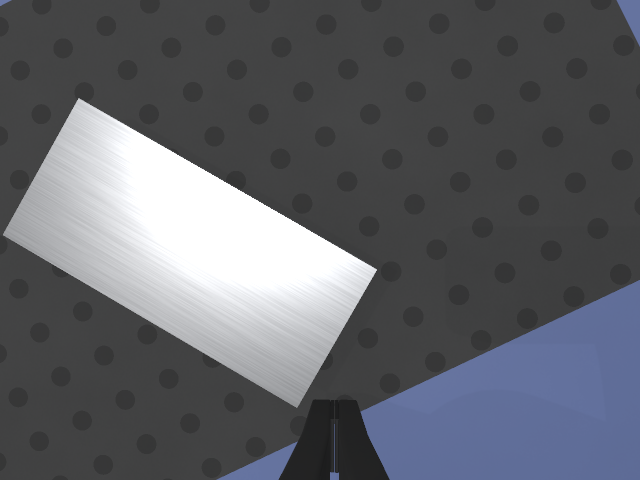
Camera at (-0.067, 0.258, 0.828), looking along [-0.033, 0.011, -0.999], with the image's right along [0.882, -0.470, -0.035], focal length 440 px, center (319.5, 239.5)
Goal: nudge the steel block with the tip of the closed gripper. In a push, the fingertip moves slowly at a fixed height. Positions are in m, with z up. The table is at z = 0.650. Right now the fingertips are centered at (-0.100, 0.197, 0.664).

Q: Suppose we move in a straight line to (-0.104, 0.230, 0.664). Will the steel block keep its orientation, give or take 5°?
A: Yes.

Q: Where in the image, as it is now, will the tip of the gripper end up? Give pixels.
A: (284, 349)
